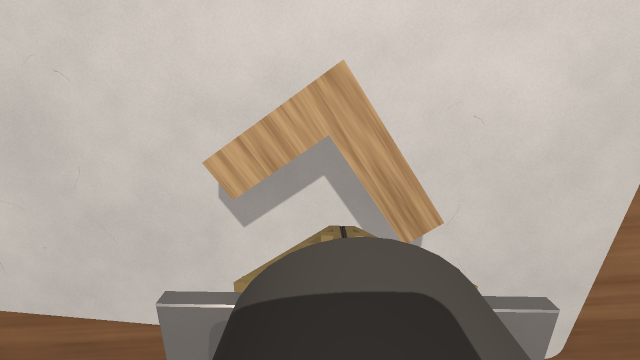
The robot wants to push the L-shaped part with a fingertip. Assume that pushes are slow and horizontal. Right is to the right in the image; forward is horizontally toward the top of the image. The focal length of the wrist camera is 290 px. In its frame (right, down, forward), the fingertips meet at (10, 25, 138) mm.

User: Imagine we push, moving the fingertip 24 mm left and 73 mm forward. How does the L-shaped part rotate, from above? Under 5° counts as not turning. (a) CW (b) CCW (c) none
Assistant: a

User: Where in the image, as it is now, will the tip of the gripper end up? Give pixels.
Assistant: (286, 68)

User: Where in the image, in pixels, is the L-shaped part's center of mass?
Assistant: (333, 151)

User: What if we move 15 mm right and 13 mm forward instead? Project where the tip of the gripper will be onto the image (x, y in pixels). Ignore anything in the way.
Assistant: (373, 208)
